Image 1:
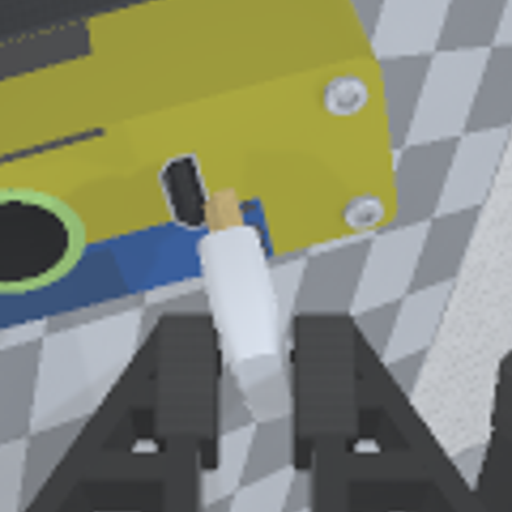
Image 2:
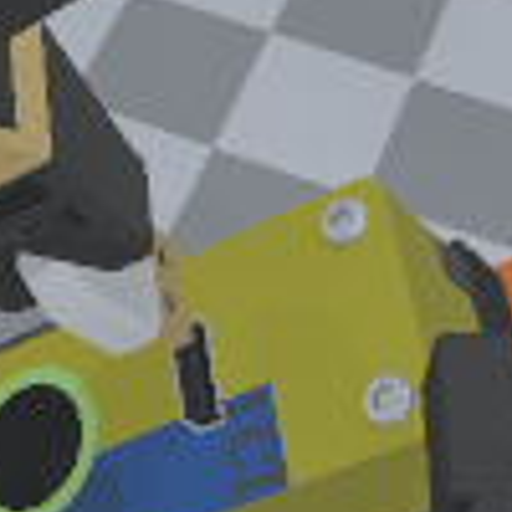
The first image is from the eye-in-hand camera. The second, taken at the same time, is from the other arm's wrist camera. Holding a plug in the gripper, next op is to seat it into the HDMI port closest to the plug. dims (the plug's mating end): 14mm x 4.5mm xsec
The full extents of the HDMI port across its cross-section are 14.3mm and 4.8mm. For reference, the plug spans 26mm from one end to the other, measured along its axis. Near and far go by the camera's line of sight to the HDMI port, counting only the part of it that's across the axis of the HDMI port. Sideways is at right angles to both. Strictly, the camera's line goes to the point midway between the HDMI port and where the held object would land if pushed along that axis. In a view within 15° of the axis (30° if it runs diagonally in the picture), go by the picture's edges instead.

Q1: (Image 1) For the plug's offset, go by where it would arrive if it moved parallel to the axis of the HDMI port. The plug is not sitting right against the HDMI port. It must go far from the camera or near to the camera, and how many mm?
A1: Far from the camera, by 4.9 mm.

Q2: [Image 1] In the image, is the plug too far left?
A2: No

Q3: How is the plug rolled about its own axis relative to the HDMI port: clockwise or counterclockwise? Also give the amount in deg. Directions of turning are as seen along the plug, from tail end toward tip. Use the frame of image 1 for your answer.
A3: 0°

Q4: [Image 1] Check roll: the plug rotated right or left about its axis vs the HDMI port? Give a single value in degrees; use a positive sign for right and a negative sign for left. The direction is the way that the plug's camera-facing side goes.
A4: 0
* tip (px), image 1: x=226, y=225
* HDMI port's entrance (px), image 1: x=185, y=194
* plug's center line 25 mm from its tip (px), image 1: x=263, y=379
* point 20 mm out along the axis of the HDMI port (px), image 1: x=210, y=303
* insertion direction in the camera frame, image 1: [-0.20, -0.75, 0.63]
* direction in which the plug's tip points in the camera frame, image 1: [-0.19, -0.75, 0.63]
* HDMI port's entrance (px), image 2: x=195, y=376
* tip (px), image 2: x=170, y=298
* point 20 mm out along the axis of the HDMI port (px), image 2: x=103, y=324
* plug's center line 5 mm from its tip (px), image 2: x=146, y=284
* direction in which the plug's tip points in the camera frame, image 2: [0.54, 0.36, 0.76]
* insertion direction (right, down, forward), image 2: [0.53, 0.36, 0.77]
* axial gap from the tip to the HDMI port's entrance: 11.8 mm
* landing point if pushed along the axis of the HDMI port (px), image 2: x=220, y=329
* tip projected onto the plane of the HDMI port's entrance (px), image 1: x=211, y=163
